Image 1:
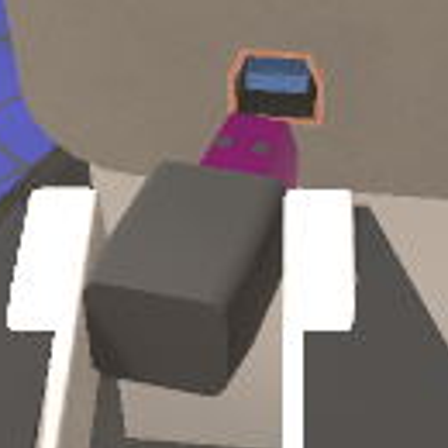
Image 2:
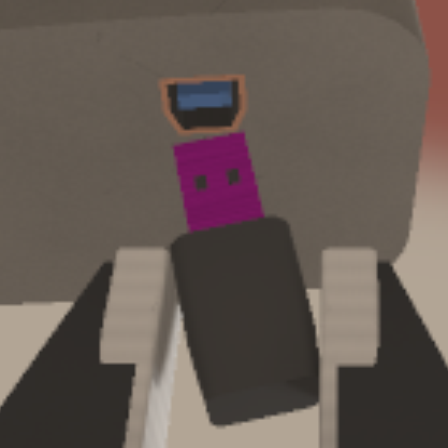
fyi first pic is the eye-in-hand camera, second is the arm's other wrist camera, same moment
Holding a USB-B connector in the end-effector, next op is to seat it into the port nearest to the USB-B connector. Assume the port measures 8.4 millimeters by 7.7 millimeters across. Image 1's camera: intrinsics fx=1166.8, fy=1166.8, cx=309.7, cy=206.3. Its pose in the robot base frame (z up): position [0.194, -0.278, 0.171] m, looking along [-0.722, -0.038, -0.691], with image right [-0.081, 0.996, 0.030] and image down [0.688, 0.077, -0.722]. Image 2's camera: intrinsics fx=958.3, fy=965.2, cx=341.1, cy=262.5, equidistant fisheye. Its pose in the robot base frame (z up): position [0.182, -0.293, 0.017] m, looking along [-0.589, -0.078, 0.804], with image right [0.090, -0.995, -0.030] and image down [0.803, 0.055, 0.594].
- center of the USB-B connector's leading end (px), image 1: [259, 147]
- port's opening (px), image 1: [275, 87]
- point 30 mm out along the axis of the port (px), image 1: [239, 306]
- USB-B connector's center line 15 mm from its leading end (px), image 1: [212, 233]
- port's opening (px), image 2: [204, 105]
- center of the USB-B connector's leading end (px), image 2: [210, 155]
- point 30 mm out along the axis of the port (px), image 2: [205, 317]
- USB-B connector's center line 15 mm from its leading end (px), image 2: [235, 271]
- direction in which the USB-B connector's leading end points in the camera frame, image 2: [-0.24, -0.87, 0.44]
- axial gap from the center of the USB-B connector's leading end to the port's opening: 8.8 mm
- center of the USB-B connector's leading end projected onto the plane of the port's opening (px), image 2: [210, 101]
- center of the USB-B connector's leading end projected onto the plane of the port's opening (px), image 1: [268, 92]

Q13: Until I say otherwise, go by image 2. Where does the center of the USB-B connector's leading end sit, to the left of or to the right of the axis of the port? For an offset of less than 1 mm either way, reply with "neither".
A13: neither

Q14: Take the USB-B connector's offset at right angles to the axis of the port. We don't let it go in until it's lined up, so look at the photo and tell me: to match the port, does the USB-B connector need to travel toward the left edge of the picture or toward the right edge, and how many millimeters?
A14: Toward the left edge, 0.7 mm

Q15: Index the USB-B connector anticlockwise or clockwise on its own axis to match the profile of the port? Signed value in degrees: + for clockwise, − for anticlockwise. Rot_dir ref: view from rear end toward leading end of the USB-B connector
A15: 1

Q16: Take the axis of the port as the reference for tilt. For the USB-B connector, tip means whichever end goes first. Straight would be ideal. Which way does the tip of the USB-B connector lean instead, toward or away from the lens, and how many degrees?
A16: Toward the lens, 8°

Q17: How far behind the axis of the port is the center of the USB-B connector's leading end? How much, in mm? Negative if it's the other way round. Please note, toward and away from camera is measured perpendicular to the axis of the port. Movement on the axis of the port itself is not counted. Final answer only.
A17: -0.7

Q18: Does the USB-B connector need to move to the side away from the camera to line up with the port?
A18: Yes

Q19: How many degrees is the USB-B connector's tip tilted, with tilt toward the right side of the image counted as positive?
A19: -10°

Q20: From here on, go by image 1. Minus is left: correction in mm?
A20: 0.6 mm

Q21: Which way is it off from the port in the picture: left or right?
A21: Left
